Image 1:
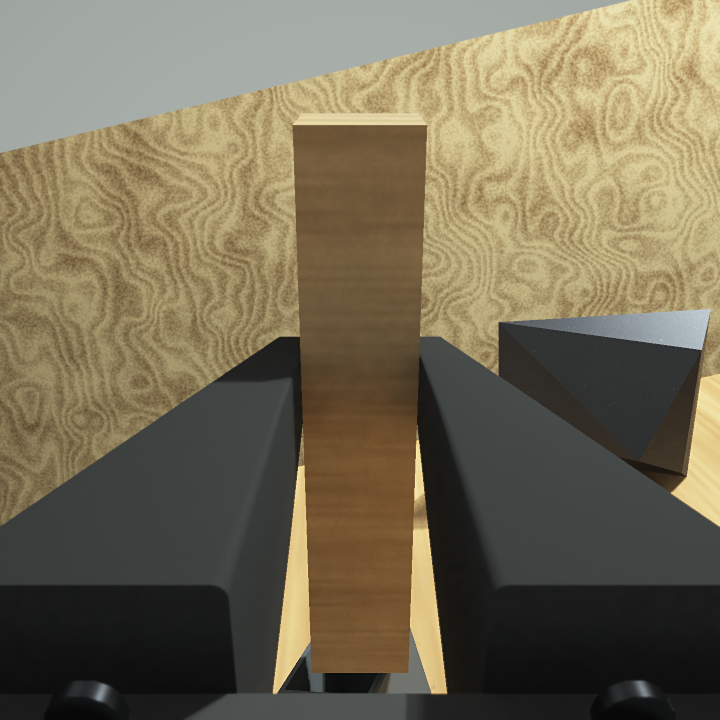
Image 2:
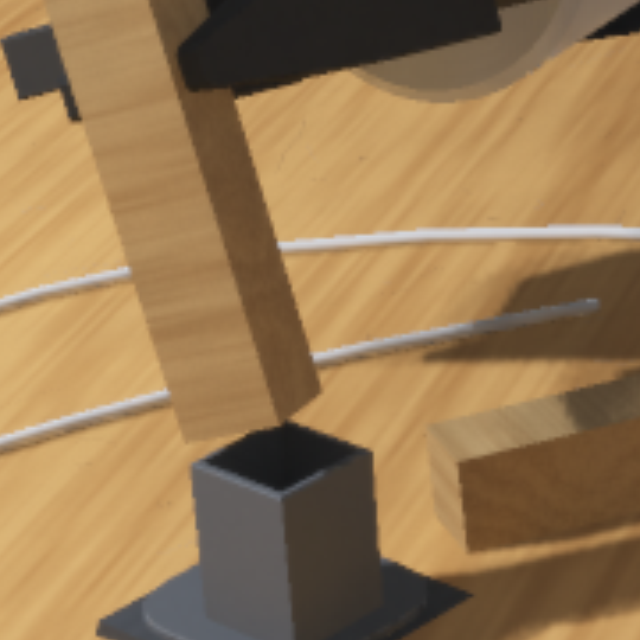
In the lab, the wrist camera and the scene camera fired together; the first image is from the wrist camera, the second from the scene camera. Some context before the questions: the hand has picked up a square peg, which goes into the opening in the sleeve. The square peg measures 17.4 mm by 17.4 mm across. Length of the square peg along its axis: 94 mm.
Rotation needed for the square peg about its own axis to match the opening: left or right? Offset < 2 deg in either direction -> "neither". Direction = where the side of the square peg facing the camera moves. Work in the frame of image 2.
left
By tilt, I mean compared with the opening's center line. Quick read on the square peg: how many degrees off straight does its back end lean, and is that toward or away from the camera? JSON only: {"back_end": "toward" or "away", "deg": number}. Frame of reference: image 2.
{"back_end": "away", "deg": 14}
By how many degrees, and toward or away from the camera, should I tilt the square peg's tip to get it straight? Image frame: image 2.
14 degrees, away from the camera.
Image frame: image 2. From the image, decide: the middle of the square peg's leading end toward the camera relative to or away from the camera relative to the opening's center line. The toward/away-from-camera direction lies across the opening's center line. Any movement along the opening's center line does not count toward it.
away
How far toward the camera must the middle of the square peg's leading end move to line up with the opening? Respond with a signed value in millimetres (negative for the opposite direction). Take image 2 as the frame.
3.9
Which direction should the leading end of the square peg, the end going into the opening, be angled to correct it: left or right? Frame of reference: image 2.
left
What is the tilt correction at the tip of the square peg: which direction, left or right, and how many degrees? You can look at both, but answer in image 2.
Left, 12°
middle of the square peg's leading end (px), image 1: (359, 636)
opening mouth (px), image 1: (343, 658)
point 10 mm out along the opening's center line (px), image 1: (328, 616)
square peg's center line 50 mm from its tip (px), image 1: (359, 402)
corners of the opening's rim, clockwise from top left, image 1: (323, 627), (400, 629), (366, 695), (284, 689)
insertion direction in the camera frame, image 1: [0.29, 0.92, 0.26]
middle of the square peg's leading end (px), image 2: (254, 418)
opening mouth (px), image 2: (280, 456)
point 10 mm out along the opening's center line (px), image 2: (275, 399)
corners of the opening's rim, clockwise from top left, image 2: (202, 461), (280, 421), (359, 450), (281, 492)
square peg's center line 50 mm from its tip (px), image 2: (160, 116)
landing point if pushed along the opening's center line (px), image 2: (257, 447)
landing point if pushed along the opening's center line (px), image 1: (367, 659)
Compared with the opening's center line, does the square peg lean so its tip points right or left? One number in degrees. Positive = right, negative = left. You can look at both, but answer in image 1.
-14
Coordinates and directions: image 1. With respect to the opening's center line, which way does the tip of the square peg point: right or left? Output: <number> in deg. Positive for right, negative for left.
-14
